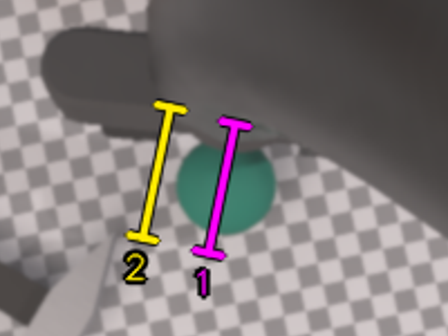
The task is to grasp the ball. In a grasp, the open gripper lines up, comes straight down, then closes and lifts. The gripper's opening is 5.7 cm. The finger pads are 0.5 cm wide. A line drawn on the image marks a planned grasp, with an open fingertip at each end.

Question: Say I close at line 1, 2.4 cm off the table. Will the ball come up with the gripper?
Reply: Yes
